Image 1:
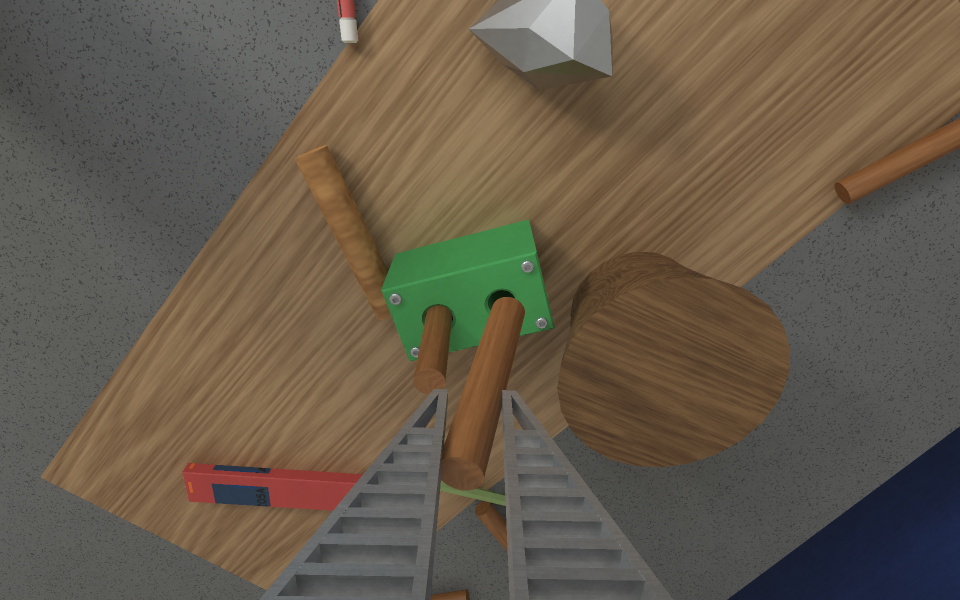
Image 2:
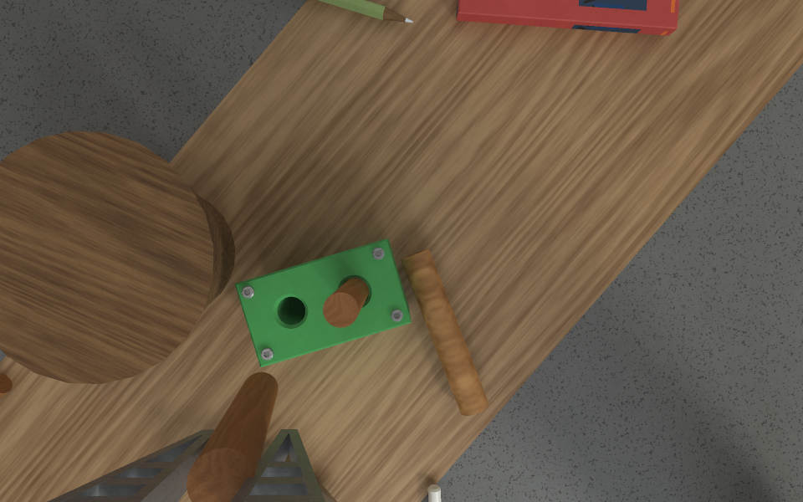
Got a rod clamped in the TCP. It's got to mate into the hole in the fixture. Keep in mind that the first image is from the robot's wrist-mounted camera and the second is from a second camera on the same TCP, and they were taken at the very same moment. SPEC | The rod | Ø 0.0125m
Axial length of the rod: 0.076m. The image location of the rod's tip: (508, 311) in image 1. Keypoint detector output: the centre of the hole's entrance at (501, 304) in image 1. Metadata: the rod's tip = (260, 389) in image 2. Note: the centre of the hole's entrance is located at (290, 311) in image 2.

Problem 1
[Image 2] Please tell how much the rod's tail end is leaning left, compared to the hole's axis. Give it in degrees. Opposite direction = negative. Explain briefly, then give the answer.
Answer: Tip at (260, 389)
50 mm back along its center line: (240, 436)
If it were straight, that would be at (198, 458)
The difference has a component of 39.9 px right
At about 4.02 px/mm, that's 39.9 / 4.02 = 9.9 mm
Its tail end leans asin(9.9 / 50) = 11° that way, so its tip points left
Answer: -11

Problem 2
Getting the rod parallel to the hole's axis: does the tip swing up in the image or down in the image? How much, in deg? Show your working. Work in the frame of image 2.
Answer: Tip at (260, 389)
50 mm back along its center line: (240, 436)
If it were straight, that would be at (198, 458)
The difference has a component of 19.8 px up in the image
At about 3.94 px/mm, that's 19.8 / 3.94 = 5.0 mm
Its tail end leans asin(5.0 / 50) = 6° that way, so its tip points down in the image
Answer: 6 degrees up

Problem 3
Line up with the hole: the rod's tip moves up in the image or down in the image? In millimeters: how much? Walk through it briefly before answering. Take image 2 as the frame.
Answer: Tip at (260, 389), hole at (290, 311)
Gap along the axis ≈ 45.5 mm
Pushed straight in, it lands at (290, 355)
Its miss has a component of 44.6 px down in the image
Scale that way ≈ 2.15 px/mm
Offset = 44.6 / 2.15 = 20.7 mm
Answer: 20.7 mm up
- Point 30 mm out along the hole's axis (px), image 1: (504, 337)
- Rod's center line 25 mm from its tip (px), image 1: (496, 352)
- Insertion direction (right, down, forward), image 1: [0.00, -0.45, 0.89]
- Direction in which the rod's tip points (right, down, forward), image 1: [0.20, -0.53, 0.82]
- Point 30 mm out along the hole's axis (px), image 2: (272, 324)
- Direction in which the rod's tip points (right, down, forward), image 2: [-0.21, 0.07, 0.97]
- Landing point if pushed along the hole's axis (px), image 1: (504, 263)
